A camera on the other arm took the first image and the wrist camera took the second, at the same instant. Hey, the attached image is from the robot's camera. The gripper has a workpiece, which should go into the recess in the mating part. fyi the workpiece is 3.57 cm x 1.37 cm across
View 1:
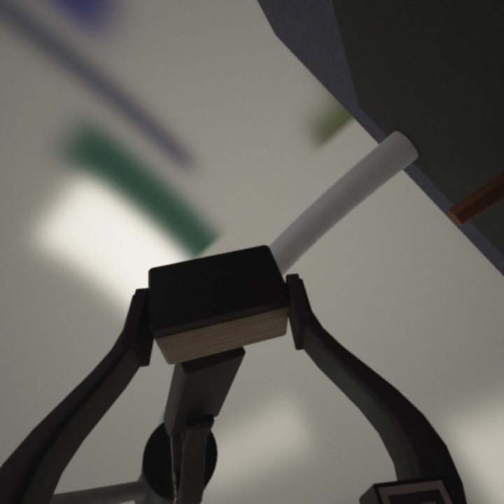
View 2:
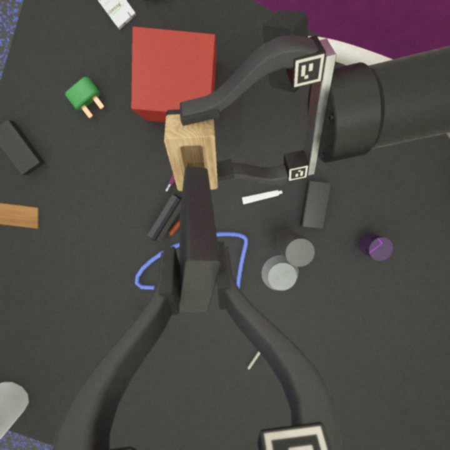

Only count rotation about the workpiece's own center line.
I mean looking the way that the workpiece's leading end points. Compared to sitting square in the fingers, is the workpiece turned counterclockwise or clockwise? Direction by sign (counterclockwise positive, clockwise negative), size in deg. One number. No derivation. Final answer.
-14
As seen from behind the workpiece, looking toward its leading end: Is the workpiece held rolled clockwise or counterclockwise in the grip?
clockwise
